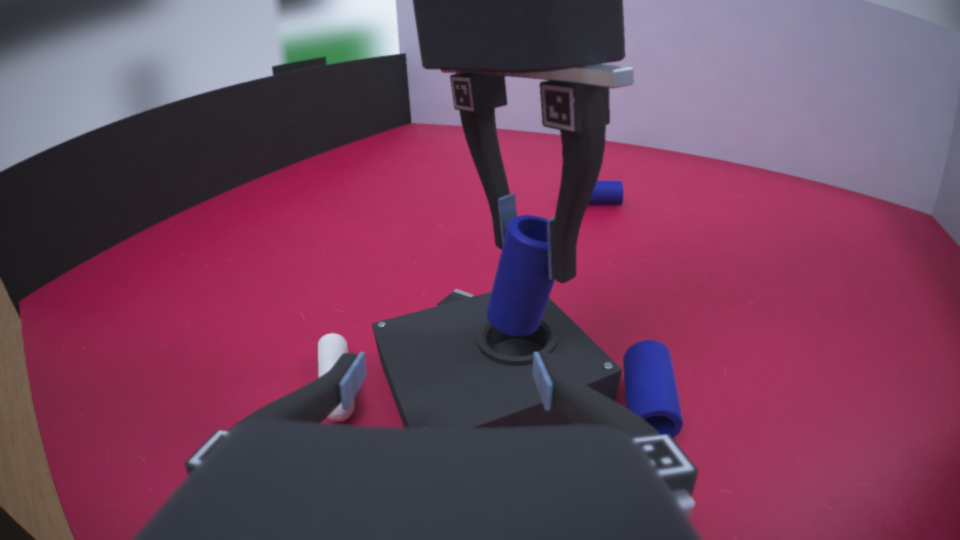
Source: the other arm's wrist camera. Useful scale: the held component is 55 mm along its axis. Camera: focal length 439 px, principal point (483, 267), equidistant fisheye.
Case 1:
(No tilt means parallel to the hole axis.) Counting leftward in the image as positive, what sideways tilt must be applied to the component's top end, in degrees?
13°
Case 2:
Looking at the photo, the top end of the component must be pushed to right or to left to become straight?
left
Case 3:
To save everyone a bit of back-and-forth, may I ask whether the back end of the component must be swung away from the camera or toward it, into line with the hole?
Away
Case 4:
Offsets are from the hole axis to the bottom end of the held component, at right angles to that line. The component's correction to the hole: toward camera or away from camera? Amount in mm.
Away from camera, 1.6 mm.
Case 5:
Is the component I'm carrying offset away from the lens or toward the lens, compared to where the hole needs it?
It's offset toward the lens.
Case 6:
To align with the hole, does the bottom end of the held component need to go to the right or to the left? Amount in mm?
right, 2.1 mm
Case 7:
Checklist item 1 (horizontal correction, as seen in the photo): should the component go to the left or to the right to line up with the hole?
Right
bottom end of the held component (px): (513, 317)
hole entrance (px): (517, 333)
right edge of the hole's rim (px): (548, 333)
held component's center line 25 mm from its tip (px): (524, 280)
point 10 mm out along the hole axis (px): (517, 319)
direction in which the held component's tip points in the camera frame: [-0.18, 0.80, 0.57]
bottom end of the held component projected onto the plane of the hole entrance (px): (513, 335)
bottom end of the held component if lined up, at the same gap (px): (517, 315)
